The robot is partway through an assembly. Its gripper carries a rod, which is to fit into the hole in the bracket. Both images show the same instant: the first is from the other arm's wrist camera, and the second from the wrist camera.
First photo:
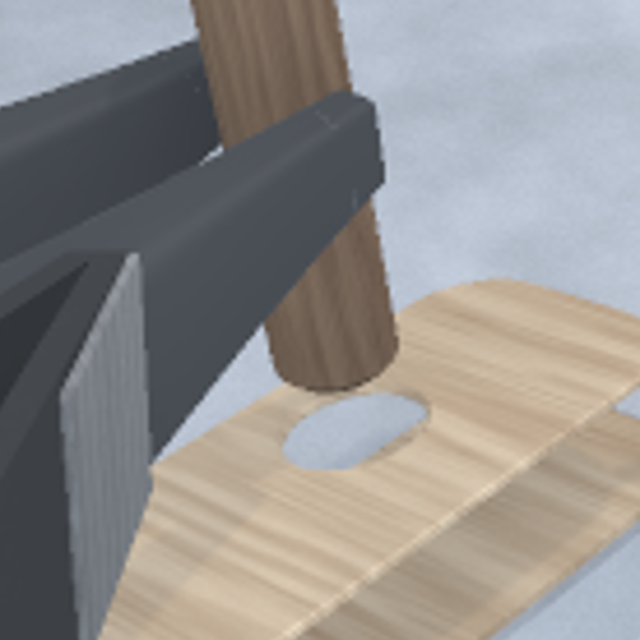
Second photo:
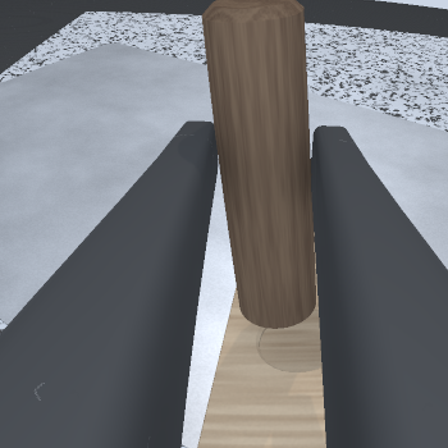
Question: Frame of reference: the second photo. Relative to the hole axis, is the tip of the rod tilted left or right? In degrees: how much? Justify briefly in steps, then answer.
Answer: Tip at (278, 307)
50 mm back along its center line: (261, 120)
If it were straight, that would be at (240, 122)
The difference has a component of 21.4 px right
At about 5.05 px/mm, that's 21.4 / 5.05 = 4.2 mm
Its tail end leans asin(4.2 / 50) = 5° that way, so its tip points left
So: Left, 5 degrees
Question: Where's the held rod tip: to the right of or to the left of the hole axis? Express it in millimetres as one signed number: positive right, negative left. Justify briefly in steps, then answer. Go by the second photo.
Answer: Tip at (278, 307), hole at (302, 336)
Gap along the axis ≈ 7.0 mm
Pushed straight in, it lands at (282, 326)
Its miss has a component of 17.0 px left
Scale that way ≈ 3.99 px/mm
Offset = 17.0 / 3.99 = 4.3 mm
So: -4.3
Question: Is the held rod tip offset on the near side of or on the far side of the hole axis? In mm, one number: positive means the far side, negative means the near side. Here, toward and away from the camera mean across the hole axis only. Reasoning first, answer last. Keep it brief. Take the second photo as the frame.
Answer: The second photo: tip at (278, 307), hole at (302, 336)
The first photo: tip at (338, 365), hole at (353, 425)
Let g be the gap along the axis, d the offset away from the second photo's camera, and s the offset to the right in the second photo
s ≈ -4.3 mm
In the second photo it looks 8.3 mm out along the axis: 0.69 g + 0.72 d + 0.02 s = 8.3
In the first photo it looks 0.3 mm across the axis (right is positive): 0.7 d + 0.72 s = 0.3
Solving: g = 7.1 mm, d = 4.9 mm
So: 4.9
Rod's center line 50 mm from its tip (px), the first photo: (275, 60)
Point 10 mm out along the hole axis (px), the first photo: (337, 368)
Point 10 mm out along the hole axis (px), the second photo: (296, 308)
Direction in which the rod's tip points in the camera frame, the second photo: [0.05, 0.89, 0.46]
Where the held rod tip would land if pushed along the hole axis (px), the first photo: (349, 404)
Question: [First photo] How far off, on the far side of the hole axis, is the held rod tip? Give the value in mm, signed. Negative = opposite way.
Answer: 6.4
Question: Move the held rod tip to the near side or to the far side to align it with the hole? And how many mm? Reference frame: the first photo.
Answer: Near side, 6.4 mm
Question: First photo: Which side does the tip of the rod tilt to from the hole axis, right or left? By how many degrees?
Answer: Left, 3 degrees
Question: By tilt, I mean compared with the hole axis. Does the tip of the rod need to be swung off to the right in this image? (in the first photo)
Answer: Yes.
